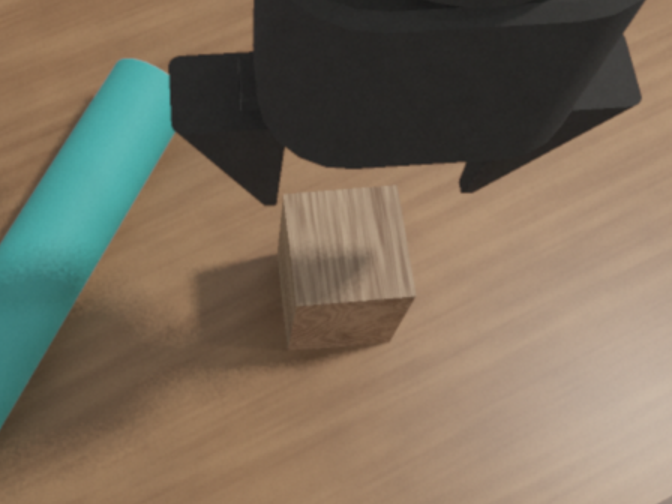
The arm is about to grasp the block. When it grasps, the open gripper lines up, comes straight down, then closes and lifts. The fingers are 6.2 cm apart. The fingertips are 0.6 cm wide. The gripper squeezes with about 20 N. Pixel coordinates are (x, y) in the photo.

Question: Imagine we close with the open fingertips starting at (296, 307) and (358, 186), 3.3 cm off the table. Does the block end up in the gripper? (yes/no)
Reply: no
